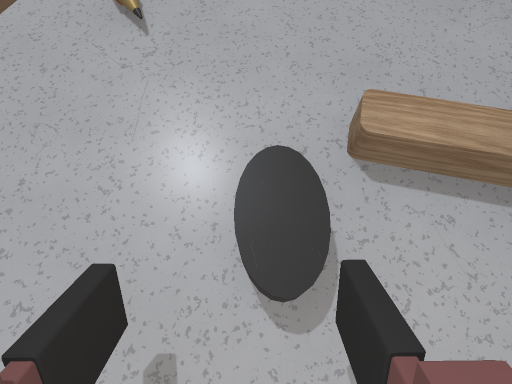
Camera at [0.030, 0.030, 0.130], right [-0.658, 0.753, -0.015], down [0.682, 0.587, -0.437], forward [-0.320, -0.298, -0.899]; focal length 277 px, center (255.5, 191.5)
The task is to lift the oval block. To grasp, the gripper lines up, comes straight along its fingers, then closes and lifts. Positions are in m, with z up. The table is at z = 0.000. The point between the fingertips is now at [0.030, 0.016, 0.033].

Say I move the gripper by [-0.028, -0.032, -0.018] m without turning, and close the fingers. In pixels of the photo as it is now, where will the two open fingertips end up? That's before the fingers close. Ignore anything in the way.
[146, 201] and [302, 198]

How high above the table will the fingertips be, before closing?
0.015 m

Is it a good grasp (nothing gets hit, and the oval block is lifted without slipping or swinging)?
No.

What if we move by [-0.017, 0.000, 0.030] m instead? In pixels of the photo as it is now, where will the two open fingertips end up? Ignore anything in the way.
[124, 230] and [404, 225]
